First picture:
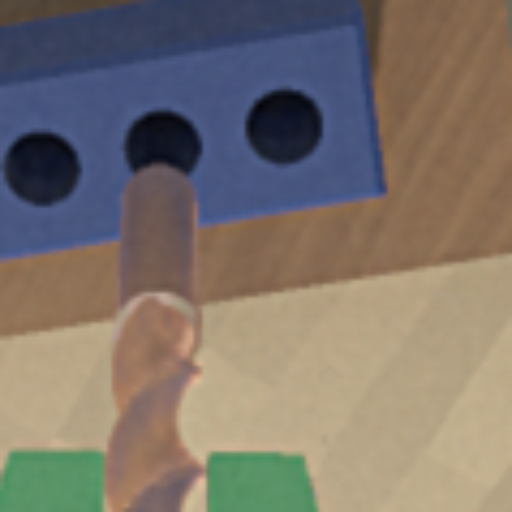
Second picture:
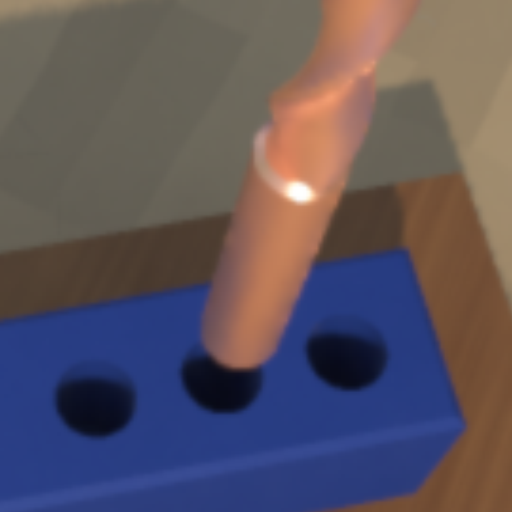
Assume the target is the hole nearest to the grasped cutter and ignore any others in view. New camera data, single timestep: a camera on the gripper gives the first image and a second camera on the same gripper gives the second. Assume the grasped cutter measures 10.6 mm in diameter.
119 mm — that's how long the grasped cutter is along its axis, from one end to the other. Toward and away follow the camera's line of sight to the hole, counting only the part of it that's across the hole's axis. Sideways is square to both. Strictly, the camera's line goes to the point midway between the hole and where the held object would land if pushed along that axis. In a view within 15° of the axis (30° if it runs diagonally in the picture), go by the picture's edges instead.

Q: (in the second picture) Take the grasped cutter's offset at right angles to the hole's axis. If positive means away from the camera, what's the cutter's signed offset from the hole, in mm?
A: -2 mm

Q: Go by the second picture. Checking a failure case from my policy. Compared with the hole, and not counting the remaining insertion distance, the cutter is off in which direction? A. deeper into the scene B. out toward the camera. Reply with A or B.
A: B
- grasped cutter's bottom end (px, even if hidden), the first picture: [159, 199]
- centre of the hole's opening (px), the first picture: [162, 148]
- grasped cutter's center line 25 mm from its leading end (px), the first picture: [158, 257]
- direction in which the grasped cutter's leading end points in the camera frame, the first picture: [-0.01, -0.43, 0.90]
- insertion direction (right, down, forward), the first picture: [-0.01, -0.43, 0.90]
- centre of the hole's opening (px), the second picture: [222, 374]
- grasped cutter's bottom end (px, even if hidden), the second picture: [238, 333]
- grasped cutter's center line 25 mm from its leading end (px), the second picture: [265, 258]
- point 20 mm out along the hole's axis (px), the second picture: [240, 323]
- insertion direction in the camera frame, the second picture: [0.00, 0.44, 0.90]
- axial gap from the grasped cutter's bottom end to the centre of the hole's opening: 21 mm
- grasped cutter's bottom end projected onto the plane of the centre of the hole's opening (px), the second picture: [220, 385]
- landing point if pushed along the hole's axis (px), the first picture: [160, 158]
